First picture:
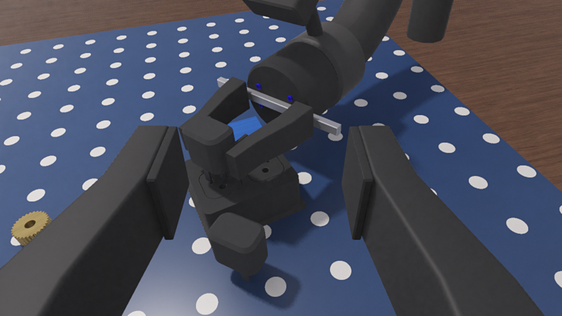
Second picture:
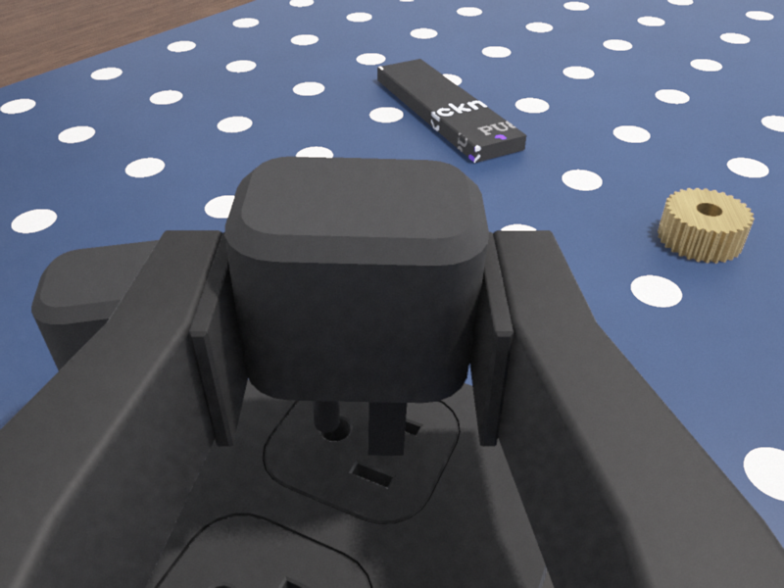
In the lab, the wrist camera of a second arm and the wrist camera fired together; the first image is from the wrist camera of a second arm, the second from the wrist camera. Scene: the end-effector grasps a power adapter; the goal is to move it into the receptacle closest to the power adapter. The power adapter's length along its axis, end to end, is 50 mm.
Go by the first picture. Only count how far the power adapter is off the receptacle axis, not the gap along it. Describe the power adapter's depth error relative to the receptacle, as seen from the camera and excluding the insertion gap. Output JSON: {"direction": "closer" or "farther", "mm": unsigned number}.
{"direction": "closer", "mm": 1}

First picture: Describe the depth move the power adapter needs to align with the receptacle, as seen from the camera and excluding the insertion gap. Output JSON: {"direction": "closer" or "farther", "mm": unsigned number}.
{"direction": "farther", "mm": 1}

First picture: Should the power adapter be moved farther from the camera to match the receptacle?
Yes

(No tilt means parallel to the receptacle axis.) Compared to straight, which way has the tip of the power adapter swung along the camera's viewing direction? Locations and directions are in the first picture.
Toward the camera

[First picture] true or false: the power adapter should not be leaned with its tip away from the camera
false

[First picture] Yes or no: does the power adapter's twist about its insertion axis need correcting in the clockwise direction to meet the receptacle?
Yes

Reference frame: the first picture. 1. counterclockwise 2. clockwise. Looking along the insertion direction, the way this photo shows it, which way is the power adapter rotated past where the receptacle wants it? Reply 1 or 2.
1
